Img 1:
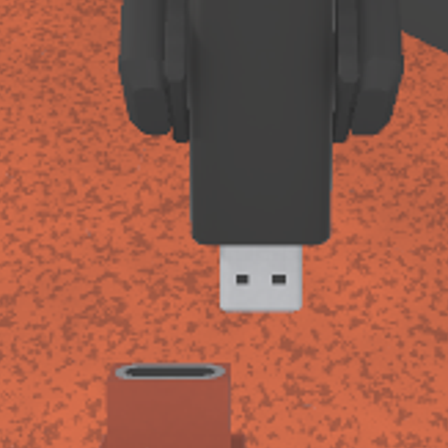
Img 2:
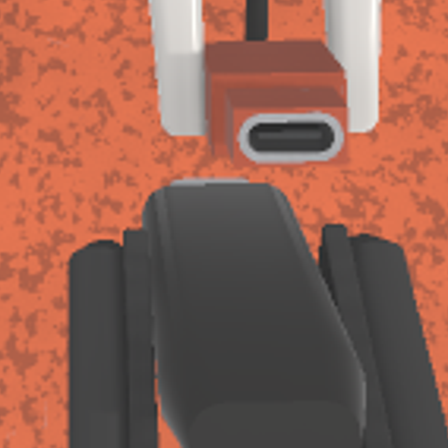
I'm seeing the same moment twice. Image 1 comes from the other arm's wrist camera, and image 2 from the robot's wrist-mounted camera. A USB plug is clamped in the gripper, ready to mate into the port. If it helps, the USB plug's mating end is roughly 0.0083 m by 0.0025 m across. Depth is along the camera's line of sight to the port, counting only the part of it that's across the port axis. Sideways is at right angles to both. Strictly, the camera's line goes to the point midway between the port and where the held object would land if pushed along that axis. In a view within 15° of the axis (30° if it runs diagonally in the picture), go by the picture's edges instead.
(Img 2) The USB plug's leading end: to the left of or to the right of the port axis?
left
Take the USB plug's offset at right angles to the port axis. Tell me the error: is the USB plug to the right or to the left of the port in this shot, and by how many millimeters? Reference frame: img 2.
To the left, 9.6 millimeters
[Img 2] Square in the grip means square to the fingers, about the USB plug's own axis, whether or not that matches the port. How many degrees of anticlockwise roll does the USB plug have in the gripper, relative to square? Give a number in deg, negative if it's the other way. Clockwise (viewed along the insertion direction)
0
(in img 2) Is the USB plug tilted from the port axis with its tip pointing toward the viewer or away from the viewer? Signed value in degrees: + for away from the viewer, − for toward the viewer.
0
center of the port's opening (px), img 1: (170, 371)
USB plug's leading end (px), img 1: (260, 309)
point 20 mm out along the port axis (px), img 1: (166, 169)
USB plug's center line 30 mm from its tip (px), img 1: (261, 2)
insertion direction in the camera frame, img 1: [-0.01, 0.98, 0.20]
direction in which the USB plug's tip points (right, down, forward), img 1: [-0.01, 0.98, 0.20]
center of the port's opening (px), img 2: (291, 137)
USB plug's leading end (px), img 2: (209, 190)
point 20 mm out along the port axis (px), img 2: (326, 208)
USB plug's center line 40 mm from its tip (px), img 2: (264, 400)
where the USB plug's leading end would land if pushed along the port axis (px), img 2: (204, 171)
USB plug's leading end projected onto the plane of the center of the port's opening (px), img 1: (260, 361)
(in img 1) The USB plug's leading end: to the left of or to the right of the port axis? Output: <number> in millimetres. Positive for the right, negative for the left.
9.1
